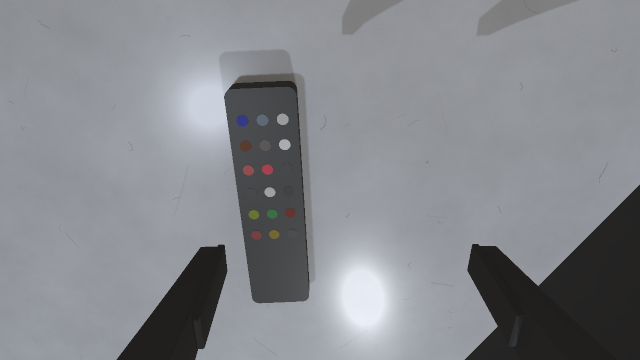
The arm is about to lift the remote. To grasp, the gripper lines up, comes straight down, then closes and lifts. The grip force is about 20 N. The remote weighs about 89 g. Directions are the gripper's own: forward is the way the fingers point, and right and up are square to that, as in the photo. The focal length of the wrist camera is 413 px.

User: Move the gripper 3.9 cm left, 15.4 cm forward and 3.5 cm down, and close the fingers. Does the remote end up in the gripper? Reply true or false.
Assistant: true

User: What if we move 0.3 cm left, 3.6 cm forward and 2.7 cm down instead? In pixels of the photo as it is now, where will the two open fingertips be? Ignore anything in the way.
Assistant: [242, 260] and [417, 260]

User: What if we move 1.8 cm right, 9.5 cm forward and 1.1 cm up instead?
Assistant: [301, 118] and [442, 118]

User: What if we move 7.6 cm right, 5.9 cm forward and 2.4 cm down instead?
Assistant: [433, 221] and [587, 221]

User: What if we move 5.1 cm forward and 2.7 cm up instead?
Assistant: [246, 111] and [432, 111]

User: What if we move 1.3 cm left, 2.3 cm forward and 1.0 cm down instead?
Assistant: [204, 241] and [403, 241]

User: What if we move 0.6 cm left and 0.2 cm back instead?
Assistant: [201, 262] and [449, 261]

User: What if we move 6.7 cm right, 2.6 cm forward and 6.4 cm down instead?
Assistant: [420, 352] and [585, 350]
